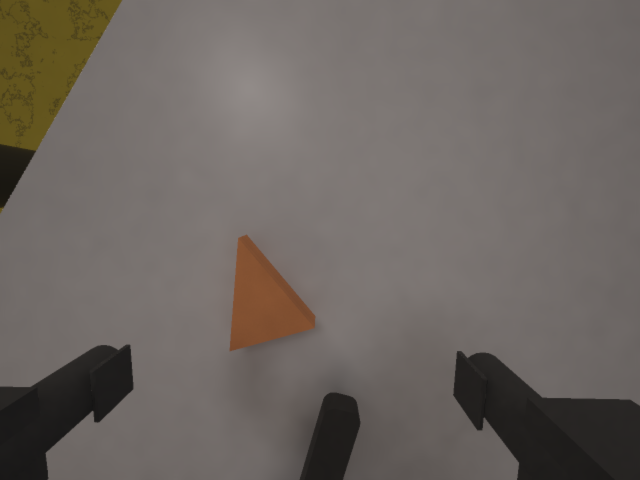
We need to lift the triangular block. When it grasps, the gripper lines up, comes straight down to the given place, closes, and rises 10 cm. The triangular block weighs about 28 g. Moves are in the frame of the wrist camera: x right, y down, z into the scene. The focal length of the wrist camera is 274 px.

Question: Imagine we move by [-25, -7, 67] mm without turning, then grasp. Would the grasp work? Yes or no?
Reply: No

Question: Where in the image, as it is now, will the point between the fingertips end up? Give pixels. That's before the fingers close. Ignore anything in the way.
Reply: [261, 302]

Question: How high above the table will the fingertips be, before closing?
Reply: 21 mm

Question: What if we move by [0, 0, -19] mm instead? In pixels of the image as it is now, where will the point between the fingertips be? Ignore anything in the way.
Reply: [286, 402]

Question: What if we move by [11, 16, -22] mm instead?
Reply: [326, 472]
